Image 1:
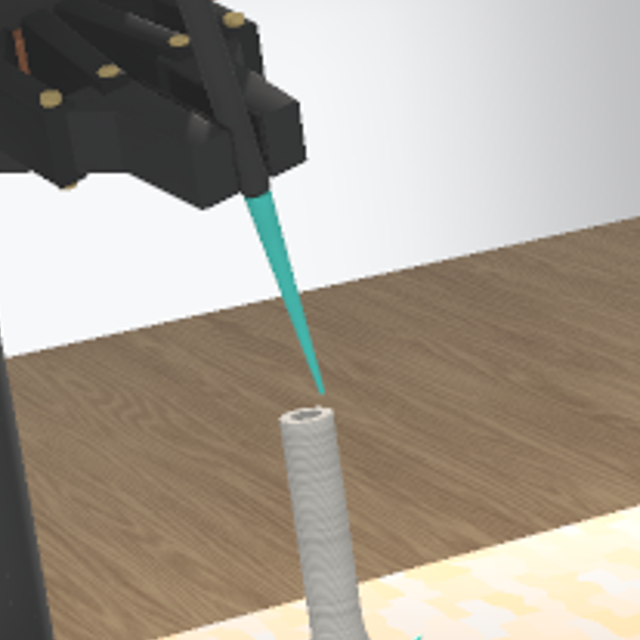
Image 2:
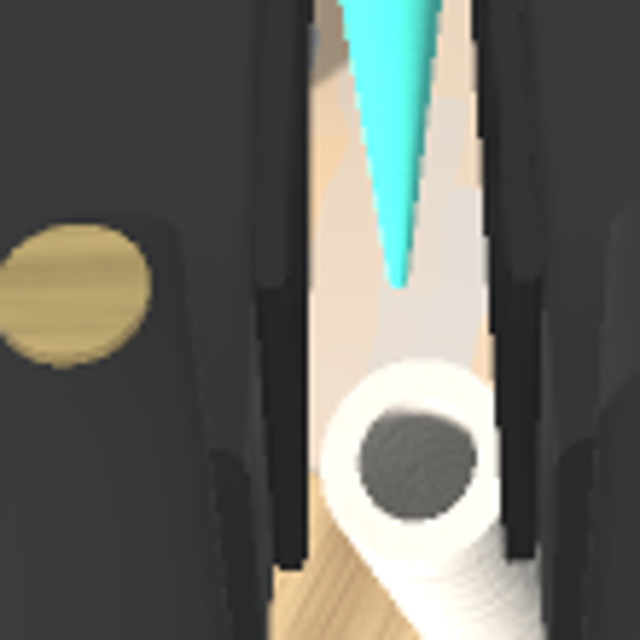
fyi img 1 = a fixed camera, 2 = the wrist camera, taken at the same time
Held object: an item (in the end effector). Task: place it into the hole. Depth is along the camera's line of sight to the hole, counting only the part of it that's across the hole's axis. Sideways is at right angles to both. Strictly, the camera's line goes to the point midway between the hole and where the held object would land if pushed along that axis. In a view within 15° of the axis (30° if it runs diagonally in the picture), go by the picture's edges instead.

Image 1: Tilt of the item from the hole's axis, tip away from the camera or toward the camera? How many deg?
5 degrees away
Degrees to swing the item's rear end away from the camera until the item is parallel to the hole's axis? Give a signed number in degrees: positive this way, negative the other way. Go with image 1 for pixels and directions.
5
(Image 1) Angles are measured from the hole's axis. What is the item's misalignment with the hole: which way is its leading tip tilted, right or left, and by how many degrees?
Right, 9 degrees
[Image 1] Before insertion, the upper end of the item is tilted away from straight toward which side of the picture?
Left
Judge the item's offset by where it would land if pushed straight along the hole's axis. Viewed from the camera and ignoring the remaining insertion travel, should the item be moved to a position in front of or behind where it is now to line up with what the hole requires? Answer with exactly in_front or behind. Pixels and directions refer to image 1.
behind
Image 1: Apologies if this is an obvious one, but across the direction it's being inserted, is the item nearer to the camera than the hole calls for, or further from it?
nearer
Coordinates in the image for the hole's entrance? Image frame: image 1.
[306, 415]
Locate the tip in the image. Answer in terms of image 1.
[322, 393]
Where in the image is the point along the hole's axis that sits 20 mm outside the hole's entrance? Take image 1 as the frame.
[293, 330]
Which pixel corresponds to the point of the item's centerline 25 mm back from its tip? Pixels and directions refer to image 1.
[289, 292]
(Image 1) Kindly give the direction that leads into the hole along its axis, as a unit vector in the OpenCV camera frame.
[0.10, 0.97, 0.23]
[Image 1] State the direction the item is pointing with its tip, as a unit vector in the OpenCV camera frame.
[0.23, 0.91, 0.34]
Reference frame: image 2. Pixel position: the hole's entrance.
[417, 458]
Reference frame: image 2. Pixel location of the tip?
[398, 278]
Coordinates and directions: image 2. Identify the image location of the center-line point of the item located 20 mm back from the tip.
[395, 145]
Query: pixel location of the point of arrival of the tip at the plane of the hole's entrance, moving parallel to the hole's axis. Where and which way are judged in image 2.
[418, 315]
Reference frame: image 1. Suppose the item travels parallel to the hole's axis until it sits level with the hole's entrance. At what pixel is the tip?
[326, 420]
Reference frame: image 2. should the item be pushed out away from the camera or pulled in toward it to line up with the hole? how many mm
pulled in toward the camera, 8 mm
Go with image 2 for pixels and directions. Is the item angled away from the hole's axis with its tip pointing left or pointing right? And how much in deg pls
9 degrees left
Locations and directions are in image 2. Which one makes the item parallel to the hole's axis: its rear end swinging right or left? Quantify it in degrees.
9 degrees left
